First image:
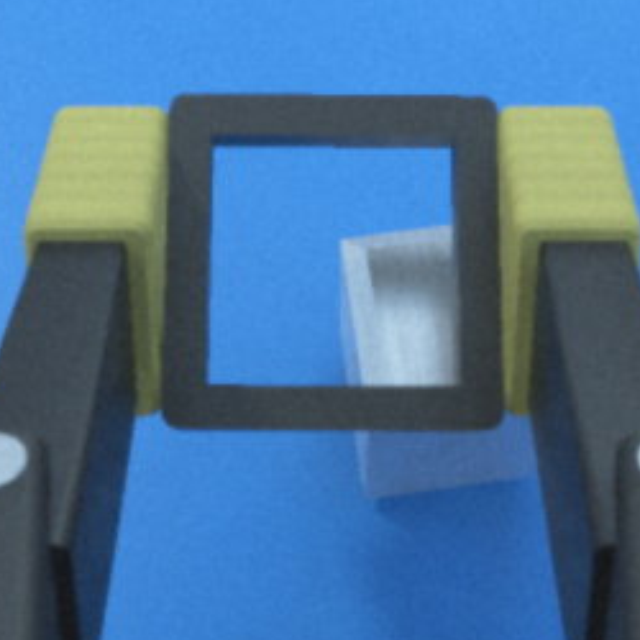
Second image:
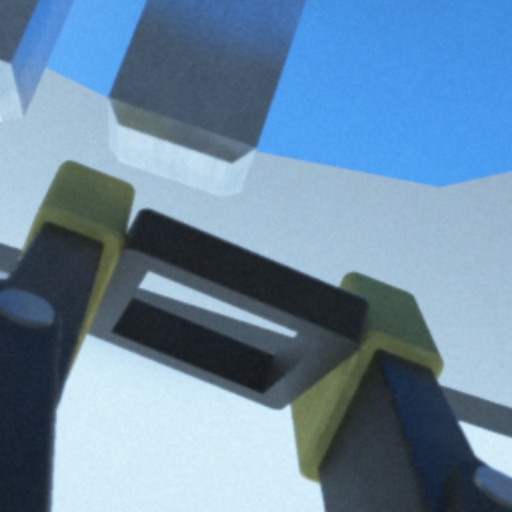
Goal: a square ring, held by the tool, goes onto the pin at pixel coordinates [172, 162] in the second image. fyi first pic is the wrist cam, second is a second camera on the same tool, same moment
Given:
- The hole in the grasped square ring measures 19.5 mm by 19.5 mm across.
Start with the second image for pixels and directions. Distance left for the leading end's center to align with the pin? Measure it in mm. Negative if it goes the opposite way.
11
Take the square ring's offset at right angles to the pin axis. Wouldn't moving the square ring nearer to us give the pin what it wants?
Yes
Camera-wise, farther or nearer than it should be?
Farther
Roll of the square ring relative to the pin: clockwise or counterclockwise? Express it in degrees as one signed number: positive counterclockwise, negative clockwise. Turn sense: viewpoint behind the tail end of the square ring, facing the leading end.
-8.0
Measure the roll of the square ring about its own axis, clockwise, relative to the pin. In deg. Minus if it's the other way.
8.0
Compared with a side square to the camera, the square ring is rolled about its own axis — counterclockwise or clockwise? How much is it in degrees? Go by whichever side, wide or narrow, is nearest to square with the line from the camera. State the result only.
Clockwise, 9.6 degrees
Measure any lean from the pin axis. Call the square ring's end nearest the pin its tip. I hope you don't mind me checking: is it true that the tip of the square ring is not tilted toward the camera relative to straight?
Yes
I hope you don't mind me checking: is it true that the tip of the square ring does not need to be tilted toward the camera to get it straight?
No
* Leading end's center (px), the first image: [331, 266]
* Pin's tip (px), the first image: [452, 309]
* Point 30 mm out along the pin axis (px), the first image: [476, 174]
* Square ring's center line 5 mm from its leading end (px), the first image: [333, 258]
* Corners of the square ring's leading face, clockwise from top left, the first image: [174, 106], [489, 109], [496, 432], [165, 431]
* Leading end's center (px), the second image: [223, 296]
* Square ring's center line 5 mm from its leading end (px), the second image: [210, 336]
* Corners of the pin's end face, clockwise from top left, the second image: [118, 125], [232, 163], [221, 196], [118, 161]
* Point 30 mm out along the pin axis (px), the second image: [80, 415]
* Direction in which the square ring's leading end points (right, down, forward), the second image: [0.29, -0.77, 0.56]
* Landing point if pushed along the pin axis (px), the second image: [257, 193]
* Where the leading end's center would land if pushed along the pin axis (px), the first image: [332, 316]
